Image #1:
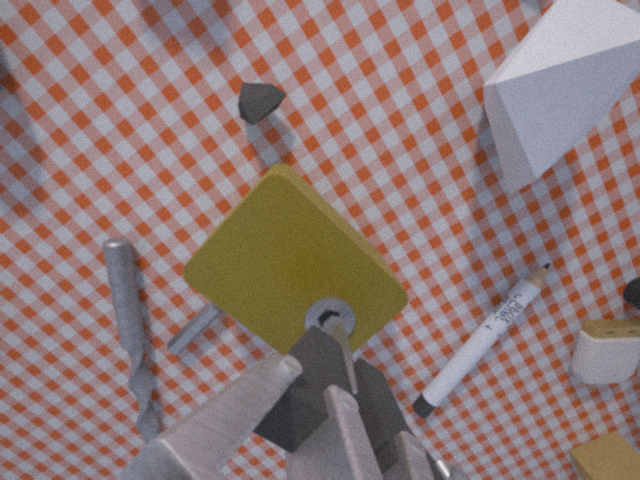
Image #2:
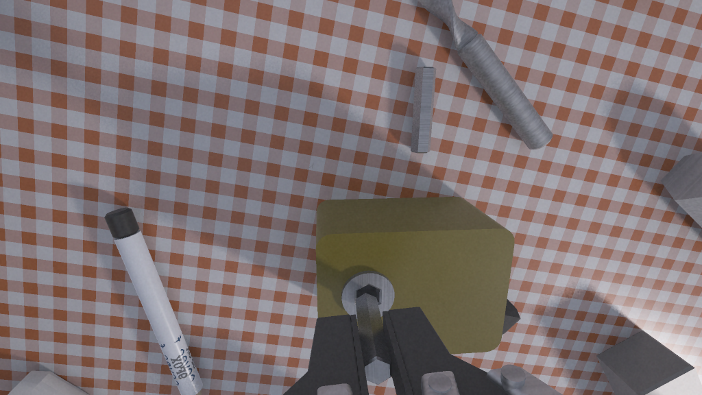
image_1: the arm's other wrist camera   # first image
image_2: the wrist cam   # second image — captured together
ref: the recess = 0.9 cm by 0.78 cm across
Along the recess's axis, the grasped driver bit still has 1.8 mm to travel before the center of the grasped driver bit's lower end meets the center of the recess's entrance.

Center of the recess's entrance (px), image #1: (330, 321)
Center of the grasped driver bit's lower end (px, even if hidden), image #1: (334, 324)
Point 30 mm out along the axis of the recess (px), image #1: (340, 382)
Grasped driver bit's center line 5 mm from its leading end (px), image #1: (336, 333)
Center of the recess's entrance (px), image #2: (368, 297)
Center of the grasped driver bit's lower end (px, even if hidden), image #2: (366, 303)
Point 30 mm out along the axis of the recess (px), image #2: (384, 361)
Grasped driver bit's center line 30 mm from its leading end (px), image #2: (376, 364)
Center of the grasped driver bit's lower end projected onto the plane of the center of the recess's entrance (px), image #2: (365, 300)
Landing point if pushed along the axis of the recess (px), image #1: (334, 321)

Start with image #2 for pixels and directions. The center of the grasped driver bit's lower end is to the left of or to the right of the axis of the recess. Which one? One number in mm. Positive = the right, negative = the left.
-1.2

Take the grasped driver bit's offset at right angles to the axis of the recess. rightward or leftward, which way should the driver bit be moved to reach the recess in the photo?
rightward

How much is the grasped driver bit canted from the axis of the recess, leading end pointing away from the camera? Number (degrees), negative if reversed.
3.8

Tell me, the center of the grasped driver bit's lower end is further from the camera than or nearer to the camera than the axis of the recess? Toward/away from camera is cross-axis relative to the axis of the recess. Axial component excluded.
Further

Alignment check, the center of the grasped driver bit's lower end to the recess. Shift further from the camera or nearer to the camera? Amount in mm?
Nearer, 0.8 mm

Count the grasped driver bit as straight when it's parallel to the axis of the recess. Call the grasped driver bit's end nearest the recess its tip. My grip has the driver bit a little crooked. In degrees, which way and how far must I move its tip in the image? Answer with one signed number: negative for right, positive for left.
1.8°
